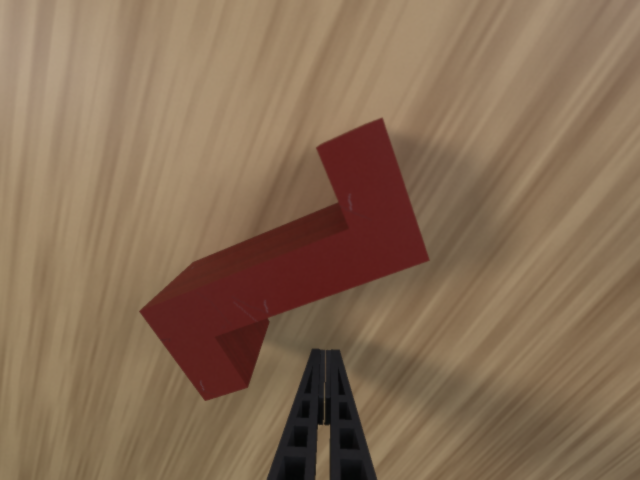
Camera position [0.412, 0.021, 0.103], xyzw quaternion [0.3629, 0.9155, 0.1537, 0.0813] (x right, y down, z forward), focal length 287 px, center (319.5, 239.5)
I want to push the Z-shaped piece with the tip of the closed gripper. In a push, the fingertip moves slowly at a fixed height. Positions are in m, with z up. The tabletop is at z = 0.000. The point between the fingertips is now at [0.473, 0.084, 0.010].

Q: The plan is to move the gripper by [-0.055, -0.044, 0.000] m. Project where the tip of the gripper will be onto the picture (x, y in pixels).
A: [356, 194]

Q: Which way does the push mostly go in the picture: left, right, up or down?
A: up

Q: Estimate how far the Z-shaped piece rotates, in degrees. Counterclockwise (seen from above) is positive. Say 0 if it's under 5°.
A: 26
